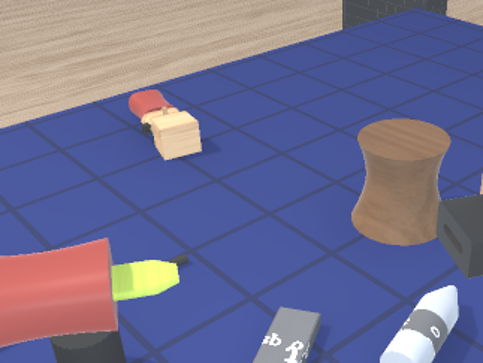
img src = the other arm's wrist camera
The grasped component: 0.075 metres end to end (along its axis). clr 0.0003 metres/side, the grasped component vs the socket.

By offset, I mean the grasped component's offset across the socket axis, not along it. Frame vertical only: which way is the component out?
Toward the top
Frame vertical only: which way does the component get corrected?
Toward the bottom
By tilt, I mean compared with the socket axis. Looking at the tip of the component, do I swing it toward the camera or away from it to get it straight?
Toward
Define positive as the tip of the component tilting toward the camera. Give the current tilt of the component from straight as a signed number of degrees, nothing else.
-2
